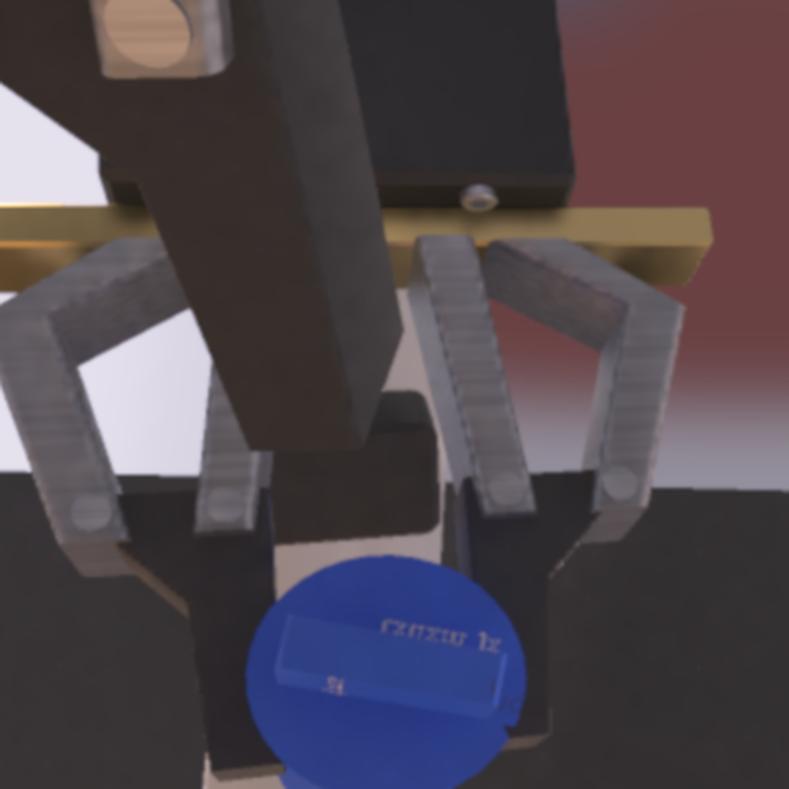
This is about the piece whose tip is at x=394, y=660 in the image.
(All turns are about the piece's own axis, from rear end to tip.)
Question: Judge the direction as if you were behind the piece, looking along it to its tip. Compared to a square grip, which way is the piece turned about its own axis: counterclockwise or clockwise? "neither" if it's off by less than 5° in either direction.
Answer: Counterclockwise

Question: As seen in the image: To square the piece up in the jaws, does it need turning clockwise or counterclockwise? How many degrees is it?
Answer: Counterclockwise, 16°

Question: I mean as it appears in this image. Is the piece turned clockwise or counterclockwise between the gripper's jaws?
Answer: Clockwise
